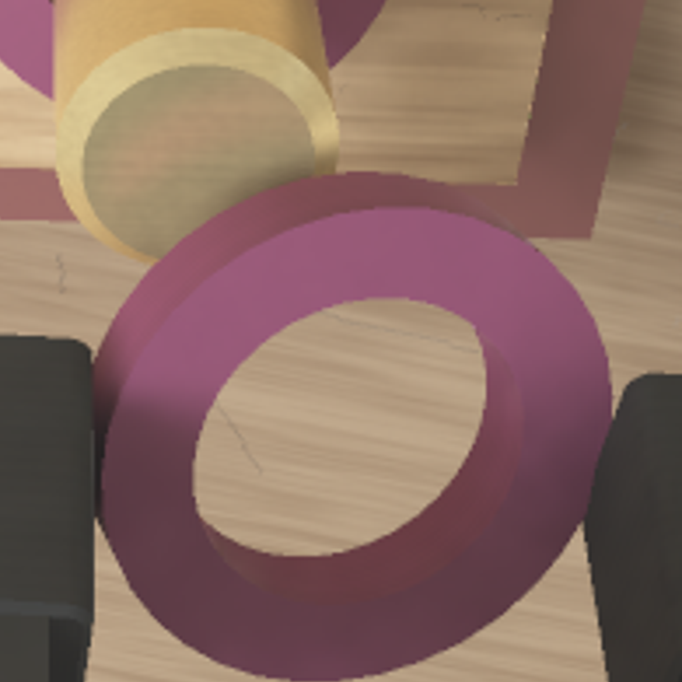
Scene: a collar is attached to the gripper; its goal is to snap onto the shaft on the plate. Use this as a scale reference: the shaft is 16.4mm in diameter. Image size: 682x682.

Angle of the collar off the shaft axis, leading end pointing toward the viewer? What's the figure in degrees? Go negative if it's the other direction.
-9.6
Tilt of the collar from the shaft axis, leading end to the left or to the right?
Left
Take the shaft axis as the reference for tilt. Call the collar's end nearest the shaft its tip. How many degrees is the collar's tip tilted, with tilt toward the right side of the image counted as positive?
-13.6°
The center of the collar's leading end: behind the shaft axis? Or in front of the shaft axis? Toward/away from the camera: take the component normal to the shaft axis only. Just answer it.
Behind
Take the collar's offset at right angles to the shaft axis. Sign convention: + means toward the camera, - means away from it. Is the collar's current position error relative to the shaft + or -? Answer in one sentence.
The error is -.
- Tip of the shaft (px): (197, 166)
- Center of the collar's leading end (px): (327, 411)
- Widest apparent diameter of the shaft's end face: 234 px
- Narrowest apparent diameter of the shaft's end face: 196 px
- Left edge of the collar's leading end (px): (81, 470)
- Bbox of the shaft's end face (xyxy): [82, 65, 315, 262]
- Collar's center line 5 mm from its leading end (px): (354, 448)
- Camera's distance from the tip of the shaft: 15.0 cm
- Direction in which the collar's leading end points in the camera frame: [-0.15, -0.47, 0.87]
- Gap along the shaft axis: 4.4 mm
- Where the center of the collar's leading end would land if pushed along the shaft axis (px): (321, 367)
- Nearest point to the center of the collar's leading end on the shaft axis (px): (201, 208)
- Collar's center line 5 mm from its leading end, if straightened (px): (335, 463)
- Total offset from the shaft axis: 16.5 mm
